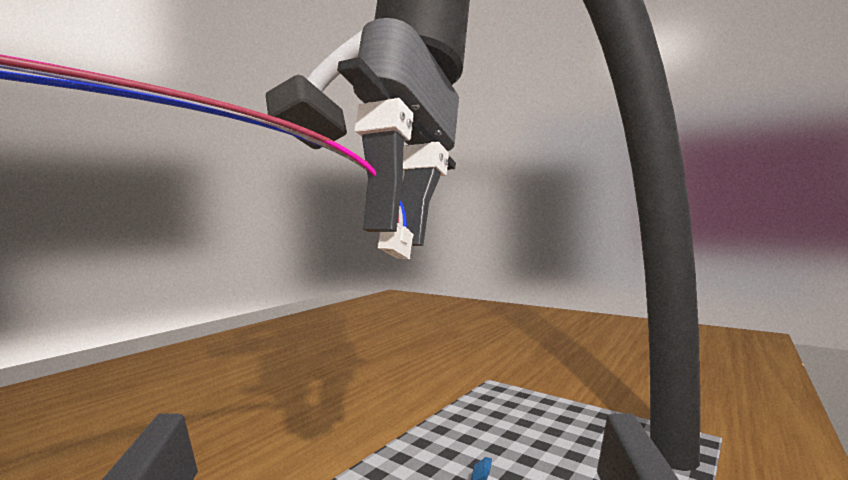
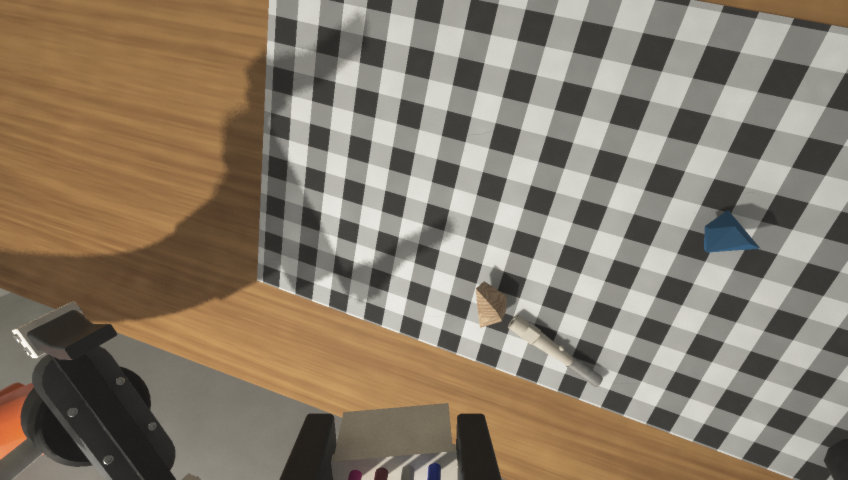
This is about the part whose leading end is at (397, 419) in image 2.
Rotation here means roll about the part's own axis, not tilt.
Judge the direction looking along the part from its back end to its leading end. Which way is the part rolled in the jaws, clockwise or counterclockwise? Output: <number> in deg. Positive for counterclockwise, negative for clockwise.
+6
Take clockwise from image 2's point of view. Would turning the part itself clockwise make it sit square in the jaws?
Yes
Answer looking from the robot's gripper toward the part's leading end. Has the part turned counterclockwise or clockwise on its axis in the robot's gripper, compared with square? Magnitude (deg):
Counterclockwise, 6 deg
